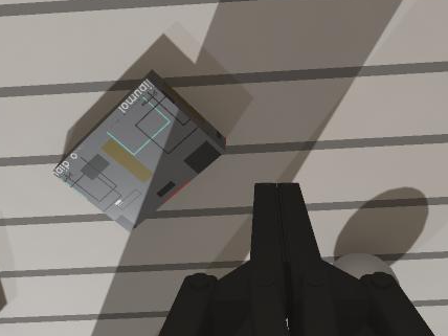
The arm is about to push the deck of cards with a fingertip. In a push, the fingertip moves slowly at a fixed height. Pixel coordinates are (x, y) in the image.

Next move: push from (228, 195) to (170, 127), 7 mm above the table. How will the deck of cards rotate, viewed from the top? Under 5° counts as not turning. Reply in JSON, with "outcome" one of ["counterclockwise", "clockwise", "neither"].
{"outcome": "counterclockwise"}
